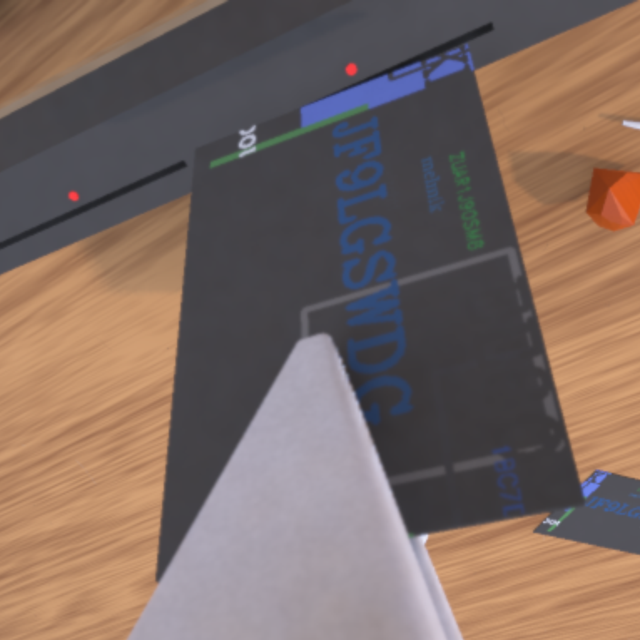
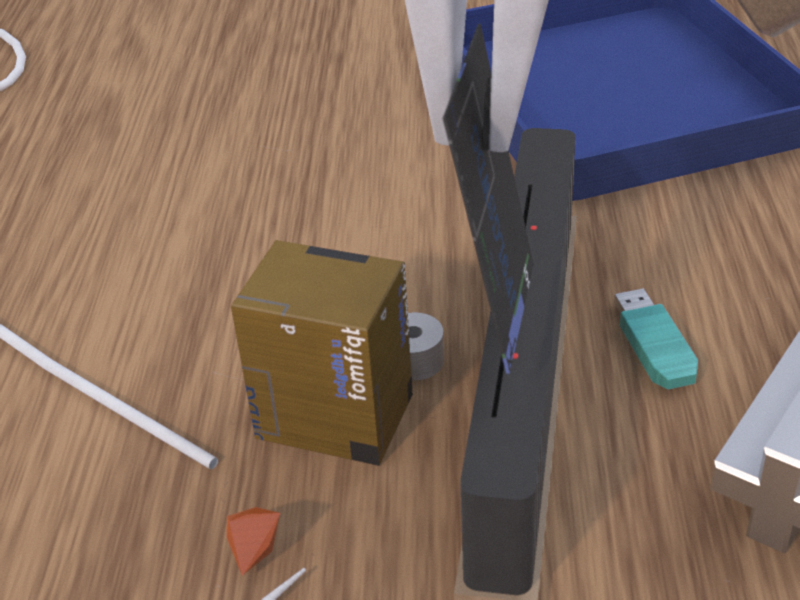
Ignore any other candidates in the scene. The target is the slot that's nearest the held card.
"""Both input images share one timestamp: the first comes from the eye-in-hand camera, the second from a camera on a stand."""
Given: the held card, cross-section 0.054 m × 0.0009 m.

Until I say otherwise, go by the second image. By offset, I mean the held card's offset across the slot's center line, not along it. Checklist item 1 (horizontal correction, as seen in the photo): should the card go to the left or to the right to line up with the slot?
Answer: Left

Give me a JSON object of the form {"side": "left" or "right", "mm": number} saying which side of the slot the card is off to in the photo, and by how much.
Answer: {"side": "right", "mm": 5}

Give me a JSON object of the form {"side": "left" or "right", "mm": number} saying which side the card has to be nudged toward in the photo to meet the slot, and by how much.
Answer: {"side": "left", "mm": 5}

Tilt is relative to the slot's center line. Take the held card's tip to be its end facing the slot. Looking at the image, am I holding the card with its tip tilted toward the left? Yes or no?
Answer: No

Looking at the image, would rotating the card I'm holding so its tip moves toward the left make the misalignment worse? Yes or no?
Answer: No

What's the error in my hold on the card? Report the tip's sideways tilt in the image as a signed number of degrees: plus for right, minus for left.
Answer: 11°

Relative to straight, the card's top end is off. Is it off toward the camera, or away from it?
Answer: away

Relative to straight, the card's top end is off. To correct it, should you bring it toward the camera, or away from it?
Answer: toward

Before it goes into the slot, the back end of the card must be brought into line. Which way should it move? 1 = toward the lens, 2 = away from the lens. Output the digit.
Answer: 1

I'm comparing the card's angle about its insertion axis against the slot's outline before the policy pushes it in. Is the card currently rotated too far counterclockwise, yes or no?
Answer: No.

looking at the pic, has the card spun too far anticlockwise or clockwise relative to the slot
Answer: clockwise

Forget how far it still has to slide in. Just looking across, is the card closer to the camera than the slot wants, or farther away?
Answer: farther away

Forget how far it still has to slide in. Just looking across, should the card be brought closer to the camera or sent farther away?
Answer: closer

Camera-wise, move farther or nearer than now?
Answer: Nearer
